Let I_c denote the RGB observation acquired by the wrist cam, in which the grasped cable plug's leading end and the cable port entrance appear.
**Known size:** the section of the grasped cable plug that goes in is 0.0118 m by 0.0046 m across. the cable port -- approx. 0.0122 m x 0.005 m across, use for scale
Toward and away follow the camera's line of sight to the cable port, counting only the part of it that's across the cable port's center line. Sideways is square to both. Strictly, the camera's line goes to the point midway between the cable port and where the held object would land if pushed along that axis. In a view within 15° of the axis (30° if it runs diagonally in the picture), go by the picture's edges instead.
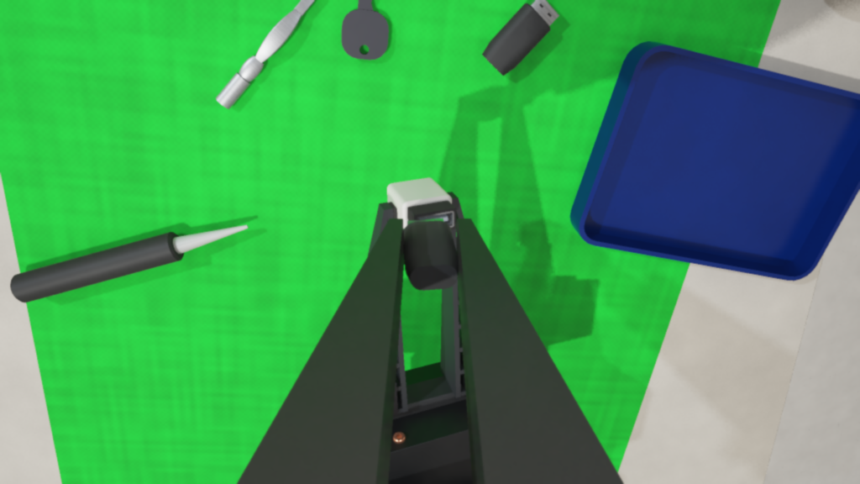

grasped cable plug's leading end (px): (425, 225)
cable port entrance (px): (435, 222)
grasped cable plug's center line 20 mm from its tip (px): (430, 254)
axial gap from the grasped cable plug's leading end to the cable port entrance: 2 mm
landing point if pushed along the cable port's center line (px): (423, 223)
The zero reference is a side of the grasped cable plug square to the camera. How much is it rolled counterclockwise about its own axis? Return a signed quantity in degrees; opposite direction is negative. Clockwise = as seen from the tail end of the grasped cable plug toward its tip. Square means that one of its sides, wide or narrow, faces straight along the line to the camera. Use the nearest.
-5
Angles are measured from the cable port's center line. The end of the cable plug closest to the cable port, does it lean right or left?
It leans right.
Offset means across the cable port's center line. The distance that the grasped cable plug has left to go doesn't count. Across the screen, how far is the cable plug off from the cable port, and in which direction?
3 mm to the left
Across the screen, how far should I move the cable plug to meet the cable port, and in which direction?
3 mm to the right
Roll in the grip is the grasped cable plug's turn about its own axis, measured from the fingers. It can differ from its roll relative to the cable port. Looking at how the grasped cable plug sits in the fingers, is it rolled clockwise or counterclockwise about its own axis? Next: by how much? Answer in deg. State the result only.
3° counterclockwise
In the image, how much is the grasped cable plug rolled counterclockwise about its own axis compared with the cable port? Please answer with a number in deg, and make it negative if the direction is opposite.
1
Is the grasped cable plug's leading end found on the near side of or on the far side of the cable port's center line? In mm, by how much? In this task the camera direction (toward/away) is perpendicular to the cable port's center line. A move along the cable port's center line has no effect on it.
3 mm to the near side
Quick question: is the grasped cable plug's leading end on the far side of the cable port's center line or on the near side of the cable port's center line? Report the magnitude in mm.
3 mm to the near side
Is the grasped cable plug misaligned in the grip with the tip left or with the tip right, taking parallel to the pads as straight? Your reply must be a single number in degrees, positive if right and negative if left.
-4
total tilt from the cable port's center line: 16°
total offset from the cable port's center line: 4 mm
